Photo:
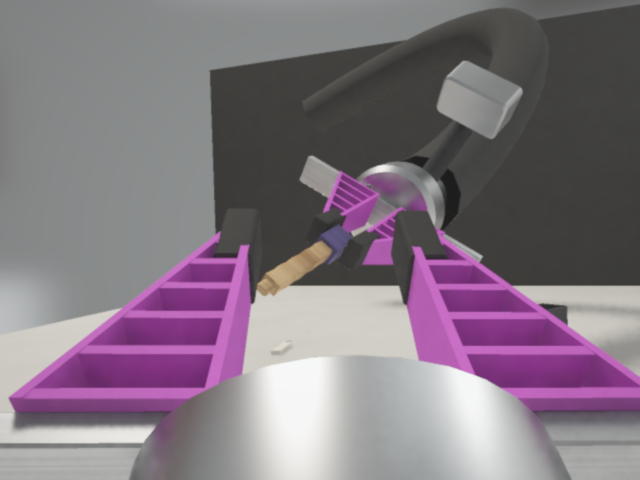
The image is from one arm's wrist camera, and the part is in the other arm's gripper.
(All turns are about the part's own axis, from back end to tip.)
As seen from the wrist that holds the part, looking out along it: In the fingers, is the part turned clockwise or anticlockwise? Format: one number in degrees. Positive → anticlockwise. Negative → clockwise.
11
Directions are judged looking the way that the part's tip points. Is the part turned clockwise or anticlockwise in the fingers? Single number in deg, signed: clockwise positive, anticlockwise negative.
-11
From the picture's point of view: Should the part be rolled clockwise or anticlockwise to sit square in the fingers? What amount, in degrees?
11° anticlockwise
